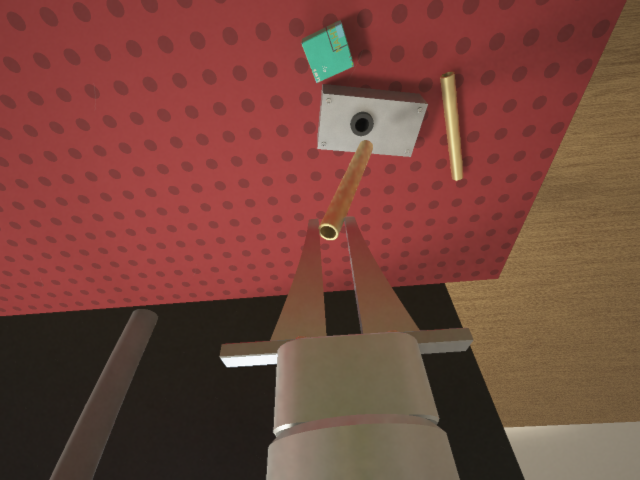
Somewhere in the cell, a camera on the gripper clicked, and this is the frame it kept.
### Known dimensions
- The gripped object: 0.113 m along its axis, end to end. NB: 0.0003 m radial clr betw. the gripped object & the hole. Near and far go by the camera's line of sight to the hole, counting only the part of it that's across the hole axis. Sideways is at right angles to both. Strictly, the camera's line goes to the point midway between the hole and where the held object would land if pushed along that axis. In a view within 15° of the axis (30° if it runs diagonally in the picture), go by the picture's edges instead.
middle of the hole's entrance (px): (362, 125)
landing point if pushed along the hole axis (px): (361, 130)
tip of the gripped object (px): (365, 147)
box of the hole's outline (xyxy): [355, 118, 369, 132]
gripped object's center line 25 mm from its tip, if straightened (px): (370, 161)
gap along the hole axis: 34.5 mm
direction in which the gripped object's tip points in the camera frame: [0.30, -0.65, 0.70]
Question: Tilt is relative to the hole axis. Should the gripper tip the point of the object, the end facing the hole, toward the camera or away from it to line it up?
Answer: Toward the camera
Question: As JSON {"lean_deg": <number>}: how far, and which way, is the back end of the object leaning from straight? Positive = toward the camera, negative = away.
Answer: {"lean_deg": 6.6}
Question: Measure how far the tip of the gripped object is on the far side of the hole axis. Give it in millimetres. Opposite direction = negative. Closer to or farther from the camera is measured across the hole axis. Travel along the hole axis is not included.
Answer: 4.1
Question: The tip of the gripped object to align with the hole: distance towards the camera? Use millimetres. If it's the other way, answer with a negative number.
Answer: 4.1
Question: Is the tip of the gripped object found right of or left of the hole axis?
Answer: left
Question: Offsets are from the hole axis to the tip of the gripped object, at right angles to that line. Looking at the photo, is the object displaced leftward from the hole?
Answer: Yes
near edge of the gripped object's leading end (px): (364, 140)
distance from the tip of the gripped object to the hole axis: 4.6 mm
